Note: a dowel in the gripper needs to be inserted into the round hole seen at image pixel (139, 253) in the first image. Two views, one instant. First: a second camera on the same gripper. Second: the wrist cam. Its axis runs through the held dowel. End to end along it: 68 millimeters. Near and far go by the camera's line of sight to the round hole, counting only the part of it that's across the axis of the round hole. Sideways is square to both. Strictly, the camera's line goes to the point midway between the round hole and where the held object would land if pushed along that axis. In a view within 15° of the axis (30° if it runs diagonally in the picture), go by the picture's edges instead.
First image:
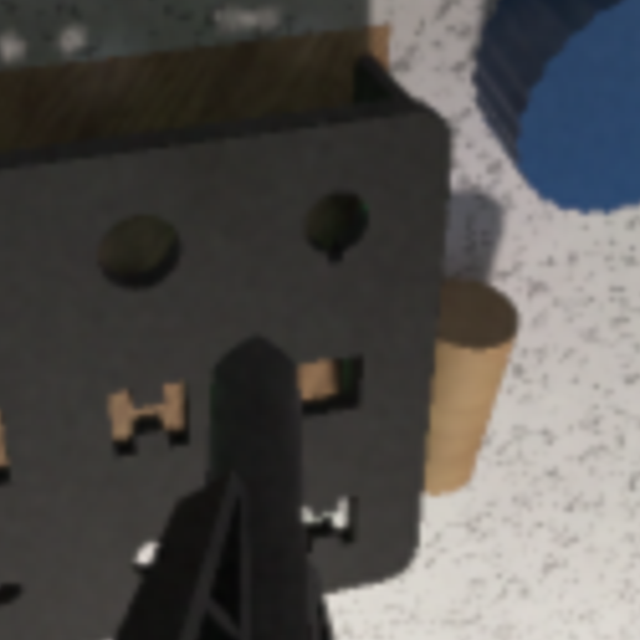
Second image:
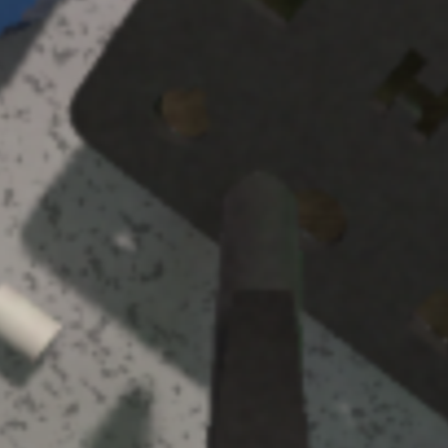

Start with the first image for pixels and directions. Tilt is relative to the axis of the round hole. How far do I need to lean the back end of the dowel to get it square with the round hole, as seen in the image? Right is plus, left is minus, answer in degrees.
16°
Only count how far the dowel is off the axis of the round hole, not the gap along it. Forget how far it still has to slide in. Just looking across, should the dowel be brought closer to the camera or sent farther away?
closer
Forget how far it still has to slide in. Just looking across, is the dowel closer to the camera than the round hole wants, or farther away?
farther away
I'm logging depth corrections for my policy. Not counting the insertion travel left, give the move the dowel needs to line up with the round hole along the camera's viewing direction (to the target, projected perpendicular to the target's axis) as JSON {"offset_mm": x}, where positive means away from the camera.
{"offset_mm": -12}
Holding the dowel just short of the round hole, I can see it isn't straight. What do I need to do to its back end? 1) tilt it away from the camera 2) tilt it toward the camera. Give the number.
1
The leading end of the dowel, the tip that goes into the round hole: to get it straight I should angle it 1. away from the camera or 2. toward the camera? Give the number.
2
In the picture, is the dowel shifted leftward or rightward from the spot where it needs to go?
It's shifted rightward.
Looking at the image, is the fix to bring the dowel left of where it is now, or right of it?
The fix is to bring it left.
